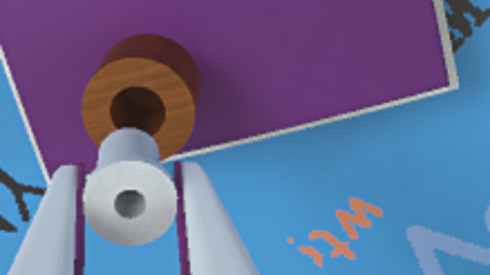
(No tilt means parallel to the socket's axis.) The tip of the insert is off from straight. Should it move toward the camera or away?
toward

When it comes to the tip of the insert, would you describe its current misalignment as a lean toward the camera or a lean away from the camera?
Away

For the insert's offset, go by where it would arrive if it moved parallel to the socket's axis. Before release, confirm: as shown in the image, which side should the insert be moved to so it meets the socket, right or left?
Left

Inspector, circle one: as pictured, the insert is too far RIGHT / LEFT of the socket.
Right

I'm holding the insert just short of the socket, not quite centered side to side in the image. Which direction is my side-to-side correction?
Leftward.

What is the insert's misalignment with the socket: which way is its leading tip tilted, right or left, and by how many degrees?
Left, 8 degrees

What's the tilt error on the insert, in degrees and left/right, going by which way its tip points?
8° left

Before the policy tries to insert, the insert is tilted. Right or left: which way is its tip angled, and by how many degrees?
Left, 8 degrees
